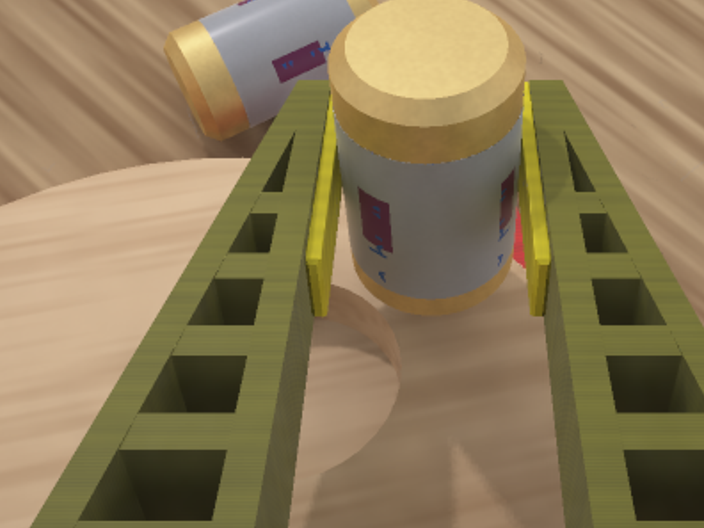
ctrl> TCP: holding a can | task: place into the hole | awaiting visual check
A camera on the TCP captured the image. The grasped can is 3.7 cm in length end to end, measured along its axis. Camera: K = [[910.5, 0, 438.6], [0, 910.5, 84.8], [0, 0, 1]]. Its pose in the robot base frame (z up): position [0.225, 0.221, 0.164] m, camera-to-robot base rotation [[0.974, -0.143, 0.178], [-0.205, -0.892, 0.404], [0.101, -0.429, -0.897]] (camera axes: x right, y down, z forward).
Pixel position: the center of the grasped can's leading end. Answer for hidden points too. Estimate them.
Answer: (432, 255)
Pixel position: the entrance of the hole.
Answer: (286, 371)
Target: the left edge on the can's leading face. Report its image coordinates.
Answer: (368, 263)
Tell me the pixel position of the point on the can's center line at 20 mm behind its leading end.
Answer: (429, 154)
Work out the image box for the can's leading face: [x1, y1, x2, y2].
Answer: [367, 205, 497, 311]
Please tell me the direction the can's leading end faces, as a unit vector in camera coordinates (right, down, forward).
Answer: [0.01, 0.74, 0.67]
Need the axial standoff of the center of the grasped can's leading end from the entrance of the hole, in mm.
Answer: 7
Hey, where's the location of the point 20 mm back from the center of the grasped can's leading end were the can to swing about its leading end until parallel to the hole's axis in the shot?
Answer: (432, 148)
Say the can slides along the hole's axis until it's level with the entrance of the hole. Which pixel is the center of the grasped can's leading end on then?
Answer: (433, 287)
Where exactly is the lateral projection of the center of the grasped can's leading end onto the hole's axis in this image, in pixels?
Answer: (281, 339)
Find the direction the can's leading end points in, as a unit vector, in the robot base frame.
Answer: [0.03, -0.39, -0.92]
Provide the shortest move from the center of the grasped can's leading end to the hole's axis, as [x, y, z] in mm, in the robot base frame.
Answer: [-21.4, -7.9, 3.8]
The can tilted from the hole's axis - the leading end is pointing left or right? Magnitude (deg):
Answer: 1° right
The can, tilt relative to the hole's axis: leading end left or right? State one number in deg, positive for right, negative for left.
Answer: 1
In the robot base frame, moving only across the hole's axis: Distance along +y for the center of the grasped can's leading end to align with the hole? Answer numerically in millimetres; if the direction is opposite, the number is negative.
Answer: -8
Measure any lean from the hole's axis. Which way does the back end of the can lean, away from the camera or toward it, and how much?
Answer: Toward the camera, 3 degrees.
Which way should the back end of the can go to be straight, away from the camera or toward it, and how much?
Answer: Away from the camera, 3 degrees.
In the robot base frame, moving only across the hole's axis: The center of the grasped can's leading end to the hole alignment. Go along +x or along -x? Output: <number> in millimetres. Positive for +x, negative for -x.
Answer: -21
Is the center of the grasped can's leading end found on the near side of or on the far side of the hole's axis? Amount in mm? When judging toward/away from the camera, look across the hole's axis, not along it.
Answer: 11 mm to the far side
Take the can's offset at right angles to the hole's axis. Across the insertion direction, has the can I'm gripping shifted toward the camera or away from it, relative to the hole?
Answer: It has shifted away from the camera.
